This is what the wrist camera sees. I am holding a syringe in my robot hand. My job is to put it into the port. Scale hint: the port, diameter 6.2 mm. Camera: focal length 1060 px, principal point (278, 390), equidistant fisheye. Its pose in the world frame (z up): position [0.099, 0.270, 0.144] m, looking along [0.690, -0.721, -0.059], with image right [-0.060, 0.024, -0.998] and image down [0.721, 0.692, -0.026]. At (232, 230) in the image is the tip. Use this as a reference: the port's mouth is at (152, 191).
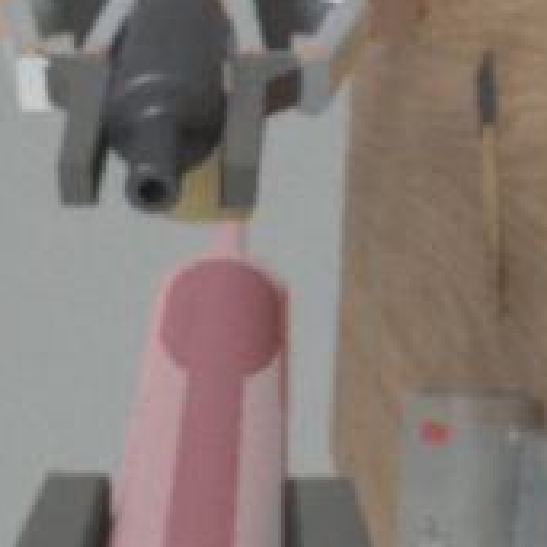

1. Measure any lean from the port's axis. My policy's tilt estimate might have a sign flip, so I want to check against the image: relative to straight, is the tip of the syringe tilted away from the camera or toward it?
The tip is tilted away from the camera.

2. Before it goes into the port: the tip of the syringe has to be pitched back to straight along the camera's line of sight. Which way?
Toward the lens

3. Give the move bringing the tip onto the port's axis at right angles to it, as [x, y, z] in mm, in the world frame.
[8.9, -0.2, 15.9]

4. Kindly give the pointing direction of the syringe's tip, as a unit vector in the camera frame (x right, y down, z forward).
[0.02, -0.60, 0.80]

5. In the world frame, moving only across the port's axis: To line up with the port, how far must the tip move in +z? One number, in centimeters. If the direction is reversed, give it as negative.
1.59

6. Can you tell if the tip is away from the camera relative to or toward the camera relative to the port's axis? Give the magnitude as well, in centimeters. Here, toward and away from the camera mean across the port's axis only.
1.00 cm toward

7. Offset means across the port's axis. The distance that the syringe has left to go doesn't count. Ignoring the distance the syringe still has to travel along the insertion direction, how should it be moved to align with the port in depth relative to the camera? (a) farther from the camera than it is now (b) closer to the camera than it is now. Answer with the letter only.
a

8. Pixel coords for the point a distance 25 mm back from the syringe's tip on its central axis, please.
(223, 307)

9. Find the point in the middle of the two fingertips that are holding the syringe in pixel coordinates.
(198, 514)

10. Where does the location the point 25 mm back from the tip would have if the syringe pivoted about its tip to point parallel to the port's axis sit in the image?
(228, 323)

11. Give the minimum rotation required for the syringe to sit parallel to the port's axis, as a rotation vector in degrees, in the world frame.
[-2, 0, -7]

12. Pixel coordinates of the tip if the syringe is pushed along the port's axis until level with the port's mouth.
(234, 155)

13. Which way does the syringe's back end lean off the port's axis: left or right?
Left
